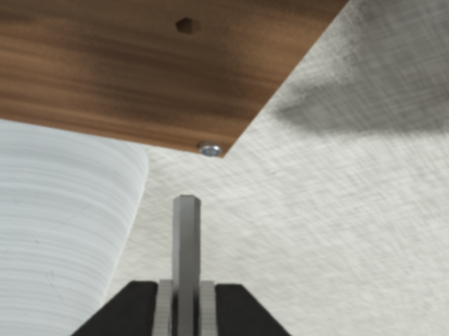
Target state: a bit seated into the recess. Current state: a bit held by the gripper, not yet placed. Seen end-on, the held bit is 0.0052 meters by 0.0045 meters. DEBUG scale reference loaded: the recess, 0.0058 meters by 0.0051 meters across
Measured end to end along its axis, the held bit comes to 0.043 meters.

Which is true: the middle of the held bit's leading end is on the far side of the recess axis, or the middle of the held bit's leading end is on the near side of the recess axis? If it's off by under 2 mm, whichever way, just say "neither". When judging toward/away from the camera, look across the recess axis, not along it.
neither
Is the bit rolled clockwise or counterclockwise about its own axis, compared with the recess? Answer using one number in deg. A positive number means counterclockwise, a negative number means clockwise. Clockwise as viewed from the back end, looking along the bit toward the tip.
17
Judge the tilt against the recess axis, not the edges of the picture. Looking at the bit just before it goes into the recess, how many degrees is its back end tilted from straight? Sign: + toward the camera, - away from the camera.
-7°
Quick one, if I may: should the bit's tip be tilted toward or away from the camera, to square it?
Away
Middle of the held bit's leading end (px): [187, 197]
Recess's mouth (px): [188, 26]
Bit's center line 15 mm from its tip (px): [186, 276]
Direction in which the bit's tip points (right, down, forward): [0.01, -0.98, 0.21]
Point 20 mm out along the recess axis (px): [185, 112]
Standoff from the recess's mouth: 38.3 mm
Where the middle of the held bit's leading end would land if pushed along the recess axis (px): [193, 25]
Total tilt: 7°
